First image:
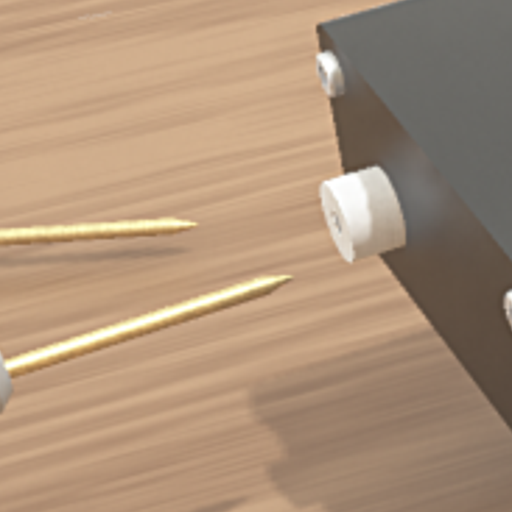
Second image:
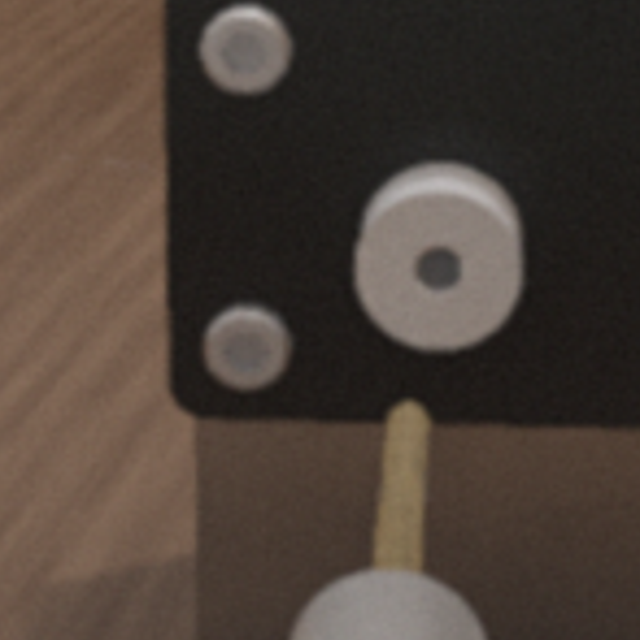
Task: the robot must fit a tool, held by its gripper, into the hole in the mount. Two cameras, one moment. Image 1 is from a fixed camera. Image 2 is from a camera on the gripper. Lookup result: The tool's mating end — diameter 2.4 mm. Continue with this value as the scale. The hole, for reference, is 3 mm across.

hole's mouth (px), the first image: [336, 222]
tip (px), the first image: [292, 276]
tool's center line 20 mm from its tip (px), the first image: [137, 327]
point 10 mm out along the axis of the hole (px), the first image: [259, 246]
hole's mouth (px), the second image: [438, 270]
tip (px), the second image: [409, 403]
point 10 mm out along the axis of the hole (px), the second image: [433, 316]
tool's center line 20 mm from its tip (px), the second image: [400, 522]
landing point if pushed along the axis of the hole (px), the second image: [413, 371]
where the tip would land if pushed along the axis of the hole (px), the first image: [341, 261]

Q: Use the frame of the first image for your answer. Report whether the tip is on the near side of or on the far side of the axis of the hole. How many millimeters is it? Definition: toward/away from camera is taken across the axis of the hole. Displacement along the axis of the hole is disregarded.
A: 5.1 mm to the far side

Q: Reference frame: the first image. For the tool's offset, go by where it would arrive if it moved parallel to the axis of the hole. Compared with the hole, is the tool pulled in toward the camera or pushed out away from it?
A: Pushed out

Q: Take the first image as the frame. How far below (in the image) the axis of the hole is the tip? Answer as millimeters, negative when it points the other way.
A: 4.8

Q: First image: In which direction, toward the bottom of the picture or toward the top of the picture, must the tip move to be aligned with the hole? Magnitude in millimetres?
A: 4.8 mm up

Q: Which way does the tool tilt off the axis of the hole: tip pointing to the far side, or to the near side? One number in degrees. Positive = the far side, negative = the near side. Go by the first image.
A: 1

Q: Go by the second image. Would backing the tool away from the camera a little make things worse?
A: Yes
